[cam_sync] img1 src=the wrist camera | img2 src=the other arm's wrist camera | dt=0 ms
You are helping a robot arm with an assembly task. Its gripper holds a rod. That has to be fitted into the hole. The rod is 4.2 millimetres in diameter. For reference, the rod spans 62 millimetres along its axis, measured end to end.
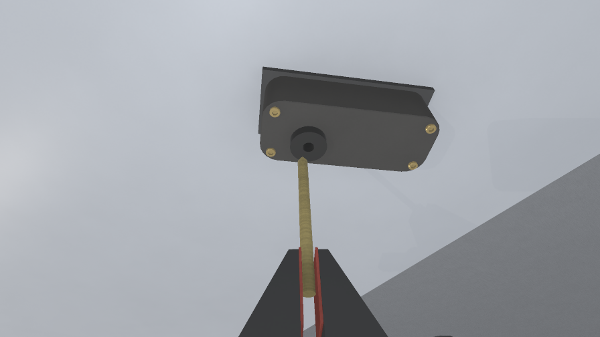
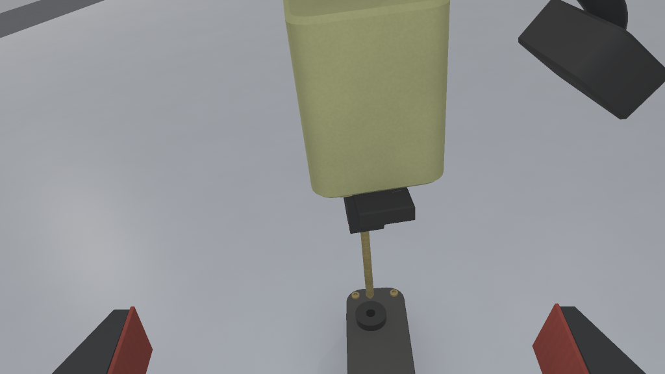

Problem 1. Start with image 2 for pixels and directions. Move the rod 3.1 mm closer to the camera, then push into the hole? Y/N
Yes. It's already straight, so go ahead.
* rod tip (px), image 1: (302, 158)
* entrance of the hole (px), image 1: (308, 147)
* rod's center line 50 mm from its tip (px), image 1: (306, 257)
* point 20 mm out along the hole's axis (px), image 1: (310, 177)
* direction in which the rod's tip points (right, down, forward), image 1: [-0.02, -0.66, 0.75]
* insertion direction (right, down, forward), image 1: [-0.02, -0.66, 0.75]
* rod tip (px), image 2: (370, 297)
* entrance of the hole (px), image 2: (370, 313)
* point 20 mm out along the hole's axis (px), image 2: (368, 288)
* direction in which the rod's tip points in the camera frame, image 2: [0.10, 0.81, 0.58]
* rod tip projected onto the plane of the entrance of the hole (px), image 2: (371, 308)
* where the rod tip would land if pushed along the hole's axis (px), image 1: (301, 145)
